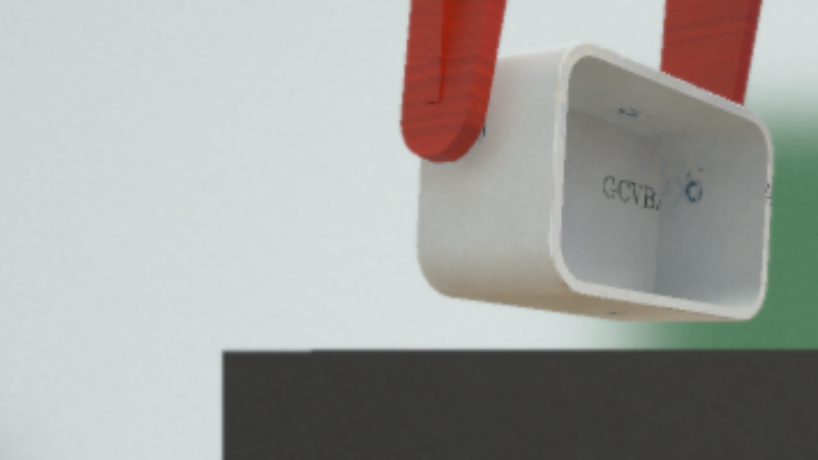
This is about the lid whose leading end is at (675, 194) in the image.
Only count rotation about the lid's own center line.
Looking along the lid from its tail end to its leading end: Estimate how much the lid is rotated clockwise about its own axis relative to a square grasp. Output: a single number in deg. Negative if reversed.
6
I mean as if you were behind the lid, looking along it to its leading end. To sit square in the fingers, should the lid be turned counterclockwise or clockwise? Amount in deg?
counterclockwise, 6 degrees
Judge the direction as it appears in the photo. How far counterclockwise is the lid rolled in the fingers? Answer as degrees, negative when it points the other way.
6
